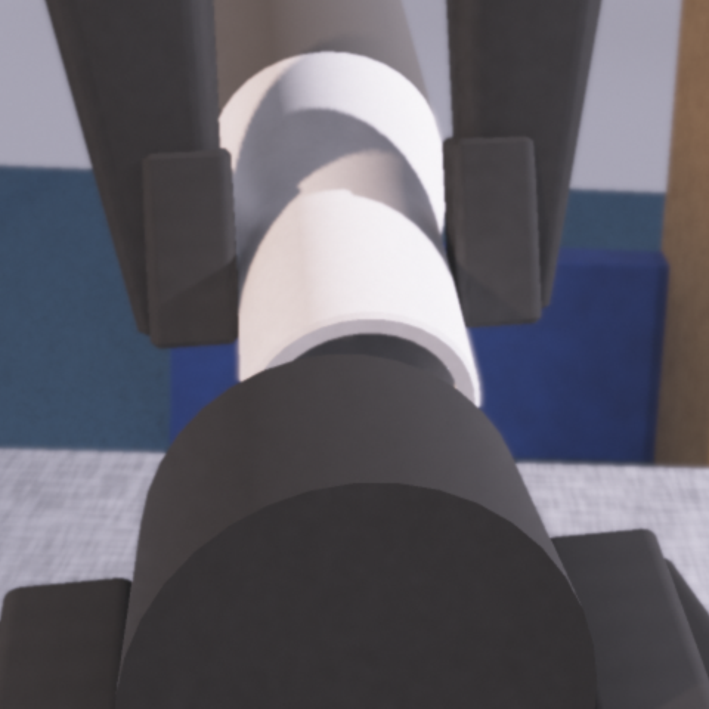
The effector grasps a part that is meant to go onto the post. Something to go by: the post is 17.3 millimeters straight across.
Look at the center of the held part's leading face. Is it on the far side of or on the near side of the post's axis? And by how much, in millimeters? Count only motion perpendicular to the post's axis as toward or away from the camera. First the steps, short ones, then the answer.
Leading end at (336, 535), post at (362, 413)
Gap along the axis ≈ 22.6 mm
Pushed straight on, it lands at (313, 309)
Its miss has a component of 109.3 px to the near side
Scale that way ≈ 11.39 px/mm
Offset = 109.3 / 11.39 = 9.6 mm
=> near side, 9.6 mm

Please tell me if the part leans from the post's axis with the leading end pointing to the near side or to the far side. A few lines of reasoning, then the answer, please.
If it were straight, the part would be seen about 43° from end-on
It's seen about 26° from end-on
Its back end leans 43 - 26 = 17° to the near side, so its leading end points to the far side
=> far side

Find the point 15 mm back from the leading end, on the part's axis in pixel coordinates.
(357, 675)

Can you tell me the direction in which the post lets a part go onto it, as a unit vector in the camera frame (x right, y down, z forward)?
[-0.18, -0.49, 0.86]
